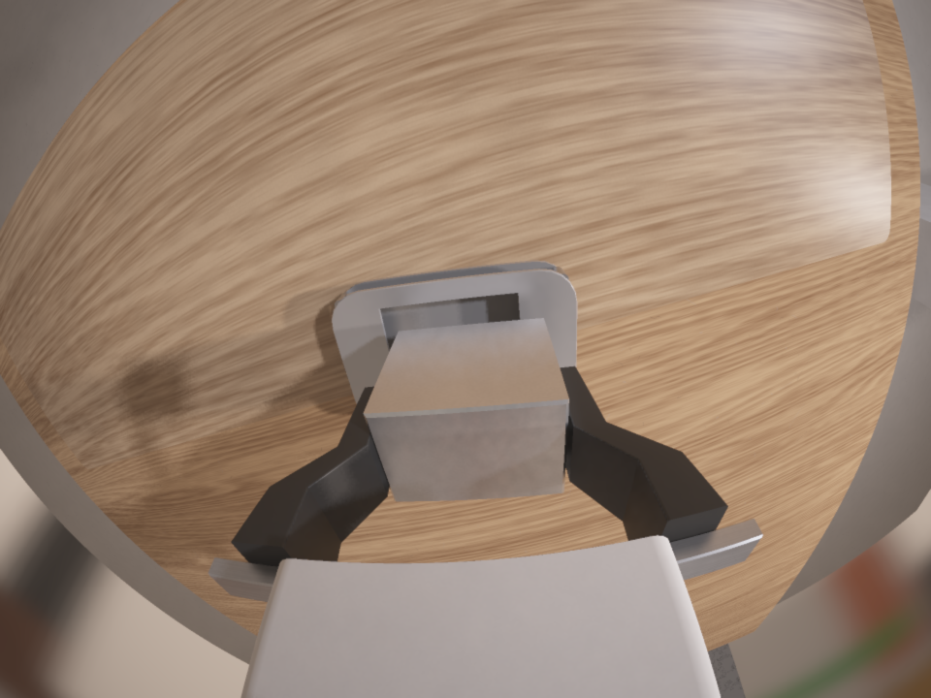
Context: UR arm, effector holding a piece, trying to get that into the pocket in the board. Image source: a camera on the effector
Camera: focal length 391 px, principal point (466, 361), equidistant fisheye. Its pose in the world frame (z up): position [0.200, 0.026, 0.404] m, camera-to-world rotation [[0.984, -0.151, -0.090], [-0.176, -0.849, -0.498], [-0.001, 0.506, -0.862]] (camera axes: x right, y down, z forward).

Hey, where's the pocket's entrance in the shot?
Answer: (453, 342)

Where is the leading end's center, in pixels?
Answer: (475, 365)

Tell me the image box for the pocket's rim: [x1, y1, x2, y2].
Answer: [378, 292, 523, 387]

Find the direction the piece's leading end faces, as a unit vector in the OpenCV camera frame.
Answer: [0.04, -0.50, 0.86]

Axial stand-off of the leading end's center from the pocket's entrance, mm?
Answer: 11.1 mm

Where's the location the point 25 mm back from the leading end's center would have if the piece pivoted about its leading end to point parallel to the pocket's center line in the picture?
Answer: (476, 403)

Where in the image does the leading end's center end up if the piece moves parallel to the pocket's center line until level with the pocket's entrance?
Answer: (475, 352)

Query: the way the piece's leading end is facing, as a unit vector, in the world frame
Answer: [0.04, -0.01, -1.00]

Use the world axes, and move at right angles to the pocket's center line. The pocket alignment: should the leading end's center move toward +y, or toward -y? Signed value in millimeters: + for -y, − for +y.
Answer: -5.9

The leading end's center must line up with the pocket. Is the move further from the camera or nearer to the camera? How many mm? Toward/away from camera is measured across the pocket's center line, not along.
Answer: 4.3 mm nearer

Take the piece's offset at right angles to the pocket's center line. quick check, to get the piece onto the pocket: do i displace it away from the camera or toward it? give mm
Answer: toward the camera, 4.3 mm

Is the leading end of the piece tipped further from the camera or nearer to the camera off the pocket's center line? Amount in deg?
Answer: 0 degrees

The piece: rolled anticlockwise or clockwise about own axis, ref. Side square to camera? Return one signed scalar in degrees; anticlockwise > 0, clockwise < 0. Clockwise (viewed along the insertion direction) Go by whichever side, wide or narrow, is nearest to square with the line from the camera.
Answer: +8

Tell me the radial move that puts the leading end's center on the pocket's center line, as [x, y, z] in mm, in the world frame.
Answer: [-8.0, 5.9, 0.0]

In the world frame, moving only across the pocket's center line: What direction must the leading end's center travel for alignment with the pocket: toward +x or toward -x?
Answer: -x

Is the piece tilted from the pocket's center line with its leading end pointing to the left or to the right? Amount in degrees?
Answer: 2 degrees right
